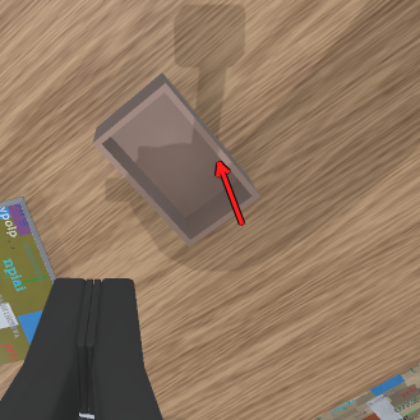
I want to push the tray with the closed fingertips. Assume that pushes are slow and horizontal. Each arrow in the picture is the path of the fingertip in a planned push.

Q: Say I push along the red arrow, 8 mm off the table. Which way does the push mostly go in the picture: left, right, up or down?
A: up

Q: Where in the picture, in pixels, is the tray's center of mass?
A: [175, 158]

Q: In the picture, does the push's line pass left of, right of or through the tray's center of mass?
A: Right of it

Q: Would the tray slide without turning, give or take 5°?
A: No
